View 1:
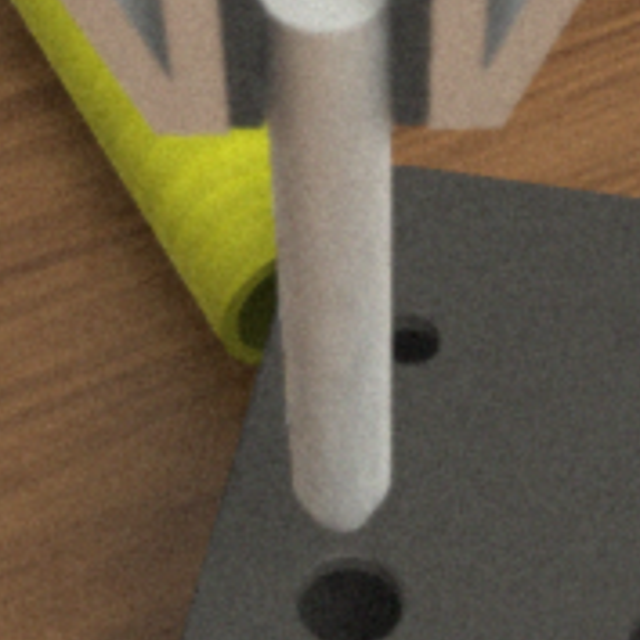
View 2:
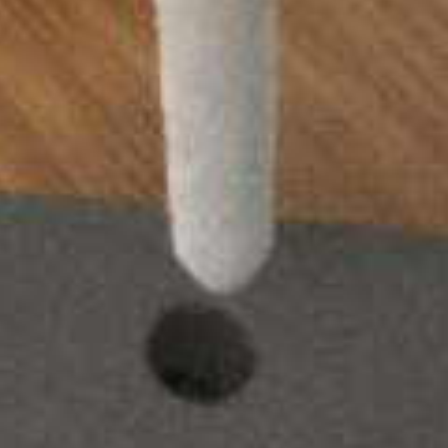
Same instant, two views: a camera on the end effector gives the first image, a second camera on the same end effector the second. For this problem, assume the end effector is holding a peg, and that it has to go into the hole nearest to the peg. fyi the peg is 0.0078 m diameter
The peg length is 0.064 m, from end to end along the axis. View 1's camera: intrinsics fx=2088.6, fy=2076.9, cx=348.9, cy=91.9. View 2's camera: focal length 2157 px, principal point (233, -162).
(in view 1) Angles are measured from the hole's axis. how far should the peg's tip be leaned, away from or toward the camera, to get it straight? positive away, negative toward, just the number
-8°
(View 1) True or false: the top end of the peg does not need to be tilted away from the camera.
False
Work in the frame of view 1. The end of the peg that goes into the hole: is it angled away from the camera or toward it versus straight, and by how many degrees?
Away from the camera, 8°
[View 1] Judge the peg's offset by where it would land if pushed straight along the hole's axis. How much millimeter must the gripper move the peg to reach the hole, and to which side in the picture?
0.8 mm to the right
